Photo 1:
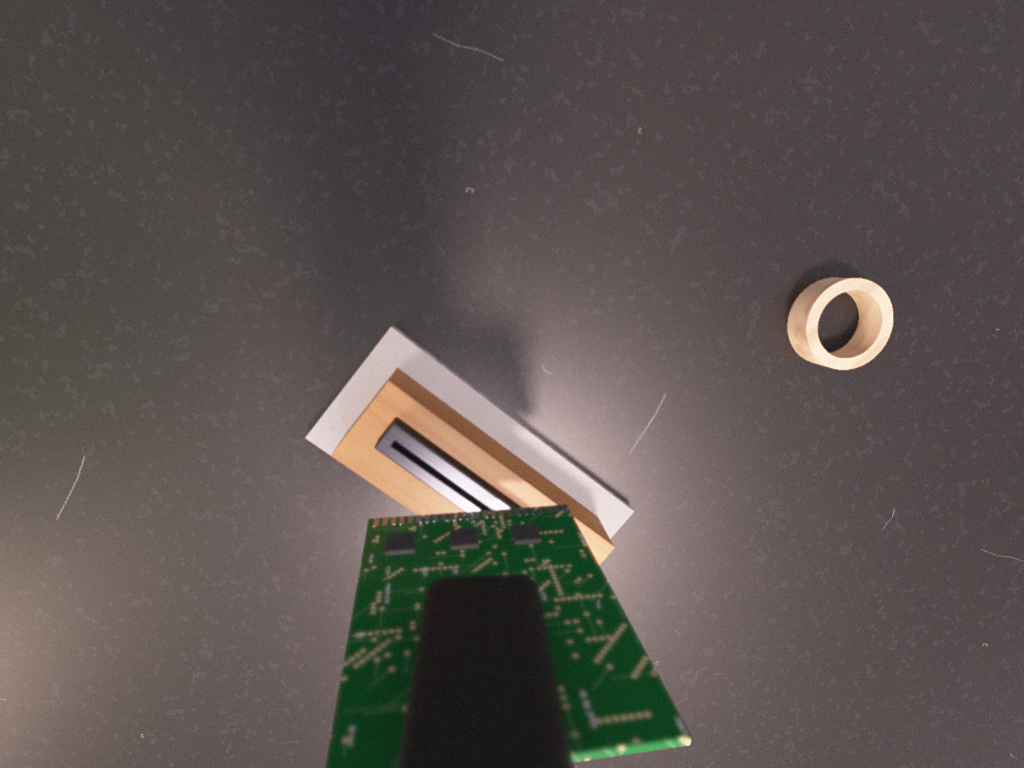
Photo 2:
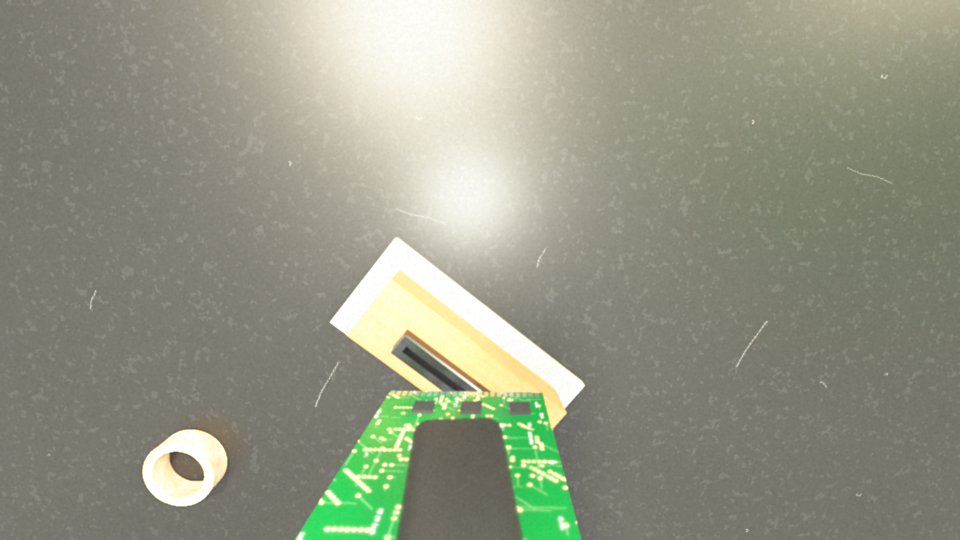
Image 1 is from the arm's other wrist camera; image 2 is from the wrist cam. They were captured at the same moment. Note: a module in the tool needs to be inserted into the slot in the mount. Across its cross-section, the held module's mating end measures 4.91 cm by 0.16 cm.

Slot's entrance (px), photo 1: [472, 498]
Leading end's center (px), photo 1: [470, 513]
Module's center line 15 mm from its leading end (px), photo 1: [476, 546]
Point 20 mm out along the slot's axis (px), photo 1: [474, 536]
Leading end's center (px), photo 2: [466, 393]
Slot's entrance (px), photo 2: [464, 393]
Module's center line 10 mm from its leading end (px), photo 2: [463, 406]
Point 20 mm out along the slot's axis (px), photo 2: [463, 424]
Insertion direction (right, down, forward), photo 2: [-0.03, -0.16, 0.99]
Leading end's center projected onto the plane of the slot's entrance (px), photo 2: [466, 387]
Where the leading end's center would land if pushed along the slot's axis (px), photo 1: [469, 506]
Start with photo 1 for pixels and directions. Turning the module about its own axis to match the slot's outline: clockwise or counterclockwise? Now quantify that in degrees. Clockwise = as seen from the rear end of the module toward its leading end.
39 degrees clockwise
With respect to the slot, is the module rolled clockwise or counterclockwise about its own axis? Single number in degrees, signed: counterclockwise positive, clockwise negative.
+39
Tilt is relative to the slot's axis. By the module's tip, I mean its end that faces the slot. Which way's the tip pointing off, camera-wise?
Toward the camera.
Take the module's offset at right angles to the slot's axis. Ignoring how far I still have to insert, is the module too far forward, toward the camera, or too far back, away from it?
It's too far back.
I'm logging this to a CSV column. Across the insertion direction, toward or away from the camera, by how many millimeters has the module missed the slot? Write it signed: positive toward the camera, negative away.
-2
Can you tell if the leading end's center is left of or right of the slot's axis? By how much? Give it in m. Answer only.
0.001 m left
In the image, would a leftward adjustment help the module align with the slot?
No
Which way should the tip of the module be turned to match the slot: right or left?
Right
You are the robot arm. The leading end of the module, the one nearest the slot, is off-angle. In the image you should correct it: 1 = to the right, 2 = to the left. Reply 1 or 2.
1
